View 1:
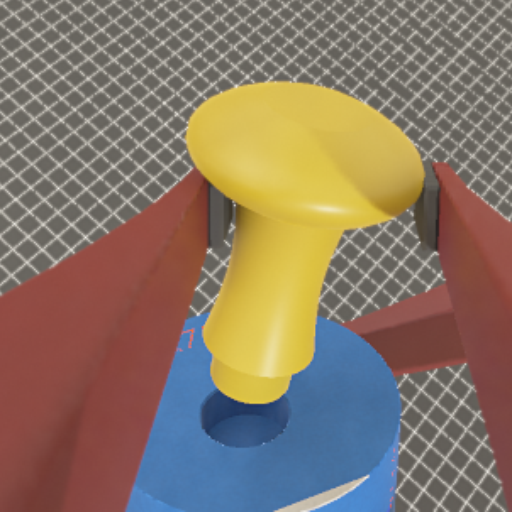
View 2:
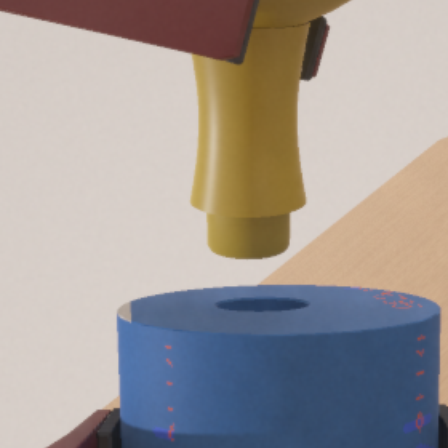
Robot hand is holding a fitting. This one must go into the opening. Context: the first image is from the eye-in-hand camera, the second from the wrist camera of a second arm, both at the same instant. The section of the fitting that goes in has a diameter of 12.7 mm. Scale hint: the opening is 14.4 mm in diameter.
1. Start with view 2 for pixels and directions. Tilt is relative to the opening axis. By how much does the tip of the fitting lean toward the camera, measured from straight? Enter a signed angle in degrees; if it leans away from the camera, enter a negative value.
-13.3°

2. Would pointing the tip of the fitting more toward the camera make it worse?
No

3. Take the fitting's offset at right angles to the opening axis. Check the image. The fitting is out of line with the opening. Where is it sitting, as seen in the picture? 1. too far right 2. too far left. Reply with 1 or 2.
2
